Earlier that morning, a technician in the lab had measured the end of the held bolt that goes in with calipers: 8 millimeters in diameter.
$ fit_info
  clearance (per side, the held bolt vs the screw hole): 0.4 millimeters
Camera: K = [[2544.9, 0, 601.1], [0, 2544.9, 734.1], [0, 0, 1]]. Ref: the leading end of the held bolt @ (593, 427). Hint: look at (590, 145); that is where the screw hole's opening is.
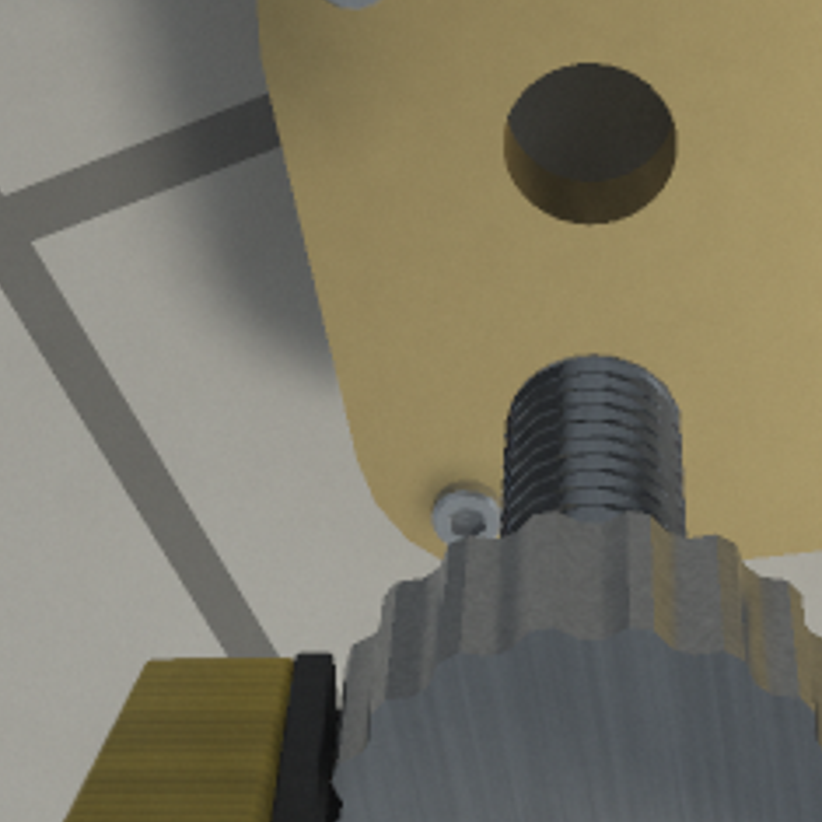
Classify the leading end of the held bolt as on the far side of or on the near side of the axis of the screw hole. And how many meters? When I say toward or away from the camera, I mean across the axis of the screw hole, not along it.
far side, 0.0026 m

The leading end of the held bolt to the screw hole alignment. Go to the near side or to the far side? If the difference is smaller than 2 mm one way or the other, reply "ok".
near side

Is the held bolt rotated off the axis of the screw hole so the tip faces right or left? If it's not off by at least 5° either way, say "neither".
neither
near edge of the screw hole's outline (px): (590, 63)
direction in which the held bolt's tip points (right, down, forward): [0.00, -0.62, 0.78]
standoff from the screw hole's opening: 0.0226 m
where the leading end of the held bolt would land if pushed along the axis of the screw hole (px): (594, 193)
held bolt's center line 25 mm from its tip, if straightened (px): (590, 789)
